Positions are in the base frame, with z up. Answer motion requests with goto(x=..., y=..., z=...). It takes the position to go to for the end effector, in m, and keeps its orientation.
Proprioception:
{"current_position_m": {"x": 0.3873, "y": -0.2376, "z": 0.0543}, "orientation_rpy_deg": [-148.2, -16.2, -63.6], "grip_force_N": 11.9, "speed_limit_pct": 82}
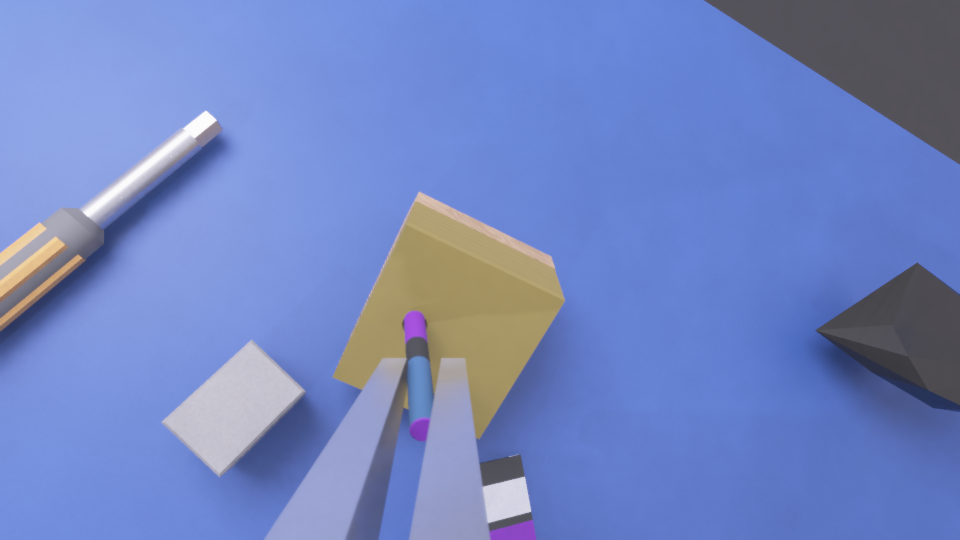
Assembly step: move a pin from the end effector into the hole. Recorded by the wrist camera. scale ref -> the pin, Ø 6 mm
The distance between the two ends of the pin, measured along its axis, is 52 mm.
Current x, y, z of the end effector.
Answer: {"x": 0.3873, "y": -0.2376, "z": 0.0543}

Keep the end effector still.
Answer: goto(x=0.3873, y=-0.2376, z=0.0543)
